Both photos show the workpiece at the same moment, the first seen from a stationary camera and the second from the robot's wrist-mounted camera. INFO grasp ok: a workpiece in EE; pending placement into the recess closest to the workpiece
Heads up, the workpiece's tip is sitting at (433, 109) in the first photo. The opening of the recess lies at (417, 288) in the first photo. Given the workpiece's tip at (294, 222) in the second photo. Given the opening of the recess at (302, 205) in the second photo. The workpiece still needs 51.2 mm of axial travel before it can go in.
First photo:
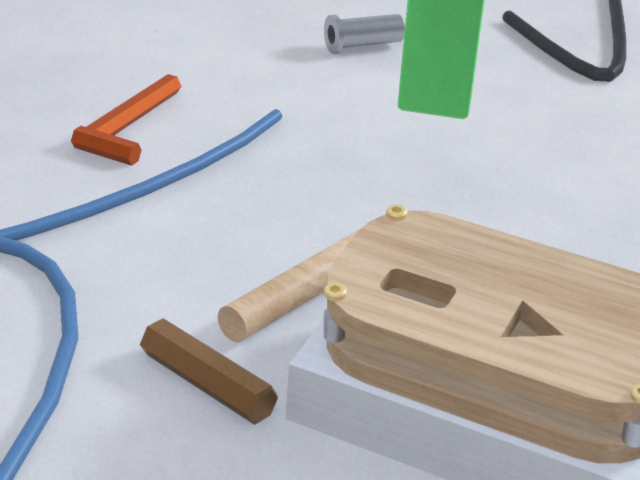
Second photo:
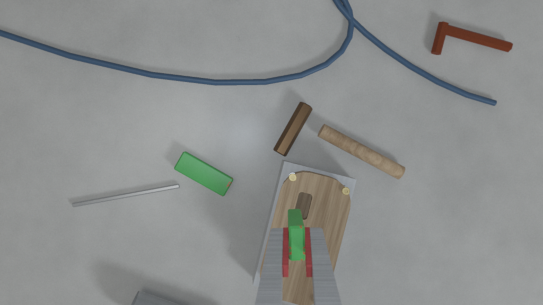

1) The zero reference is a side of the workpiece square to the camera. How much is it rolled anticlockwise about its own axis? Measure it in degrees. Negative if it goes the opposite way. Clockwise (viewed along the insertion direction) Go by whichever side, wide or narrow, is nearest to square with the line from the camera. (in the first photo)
-4
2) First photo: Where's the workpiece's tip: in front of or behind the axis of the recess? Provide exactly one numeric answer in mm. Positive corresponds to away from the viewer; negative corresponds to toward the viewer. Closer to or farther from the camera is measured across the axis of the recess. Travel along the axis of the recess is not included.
-5.4
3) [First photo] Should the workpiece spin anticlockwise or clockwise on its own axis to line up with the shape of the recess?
Clockwise
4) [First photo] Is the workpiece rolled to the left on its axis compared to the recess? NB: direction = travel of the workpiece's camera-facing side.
No
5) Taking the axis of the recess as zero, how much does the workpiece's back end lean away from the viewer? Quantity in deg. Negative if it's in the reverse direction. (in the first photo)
1
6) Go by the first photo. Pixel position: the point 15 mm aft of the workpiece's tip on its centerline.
(441, 42)
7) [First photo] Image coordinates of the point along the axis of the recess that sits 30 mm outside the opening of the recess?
(425, 180)
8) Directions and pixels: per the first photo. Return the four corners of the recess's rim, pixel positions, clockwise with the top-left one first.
(392, 266), (459, 287), (444, 310), (376, 288)
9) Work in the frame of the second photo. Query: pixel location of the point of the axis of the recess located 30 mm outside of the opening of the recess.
(304, 213)
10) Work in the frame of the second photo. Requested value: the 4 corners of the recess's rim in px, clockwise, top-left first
(299, 191), (313, 194), (306, 220), (292, 217)
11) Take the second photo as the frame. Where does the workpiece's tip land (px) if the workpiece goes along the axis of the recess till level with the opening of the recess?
(294, 207)
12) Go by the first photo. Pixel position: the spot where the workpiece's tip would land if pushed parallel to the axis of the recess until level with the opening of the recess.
(419, 303)
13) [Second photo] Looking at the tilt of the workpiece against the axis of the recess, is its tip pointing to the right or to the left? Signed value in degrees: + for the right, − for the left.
-2
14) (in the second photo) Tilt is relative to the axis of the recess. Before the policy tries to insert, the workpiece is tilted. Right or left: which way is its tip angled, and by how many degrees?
Left, 2 degrees
